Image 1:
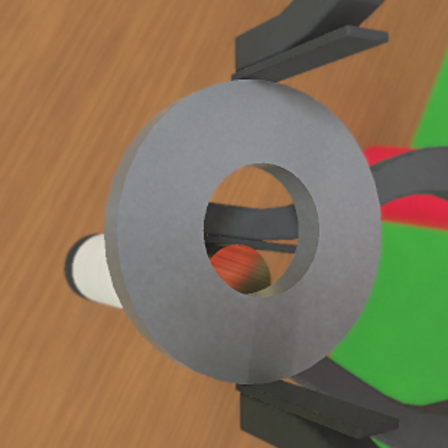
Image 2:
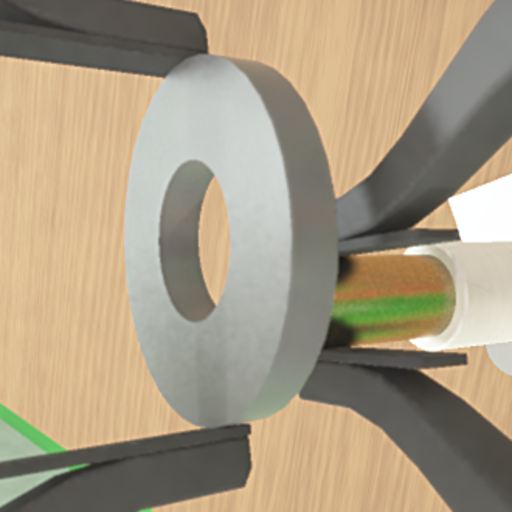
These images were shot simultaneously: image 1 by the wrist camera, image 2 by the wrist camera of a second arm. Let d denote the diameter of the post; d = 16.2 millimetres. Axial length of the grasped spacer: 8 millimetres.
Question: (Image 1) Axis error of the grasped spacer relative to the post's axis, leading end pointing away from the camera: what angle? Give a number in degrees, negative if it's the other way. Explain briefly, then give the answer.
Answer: Leading end at (245, 229)
10 mm back along its center line: (270, 229)
If it were straight, that would be at (270, 229)
The difference has a component of 0.1 px toward the camera
At about 4.53 px/mm, that's 0.1 / 4.53 = 0.0 mm
Its rear end leans asin(0.0 / 10) = 0° that way
Answer: 0

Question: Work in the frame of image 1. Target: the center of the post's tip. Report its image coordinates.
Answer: (237, 284)

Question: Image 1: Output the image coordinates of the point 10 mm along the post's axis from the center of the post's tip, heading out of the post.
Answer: (262, 287)

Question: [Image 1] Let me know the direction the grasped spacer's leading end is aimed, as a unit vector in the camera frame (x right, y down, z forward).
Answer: [-0.52, 0.05, 0.86]

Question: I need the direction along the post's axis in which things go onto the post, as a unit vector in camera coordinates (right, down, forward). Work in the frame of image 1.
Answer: [-0.52, 0.06, 0.85]

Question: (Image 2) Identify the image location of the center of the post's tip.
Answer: (259, 306)

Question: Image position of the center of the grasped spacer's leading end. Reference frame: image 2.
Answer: (233, 240)

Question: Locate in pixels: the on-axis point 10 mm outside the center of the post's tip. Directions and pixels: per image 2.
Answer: (204, 309)

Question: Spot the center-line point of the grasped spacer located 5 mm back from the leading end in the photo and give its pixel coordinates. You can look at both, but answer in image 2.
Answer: (206, 240)

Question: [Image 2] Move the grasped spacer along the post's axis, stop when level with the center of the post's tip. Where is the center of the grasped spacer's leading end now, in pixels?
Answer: (252, 240)

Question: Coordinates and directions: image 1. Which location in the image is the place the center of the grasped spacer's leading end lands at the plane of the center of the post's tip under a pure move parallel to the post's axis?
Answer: (236, 229)
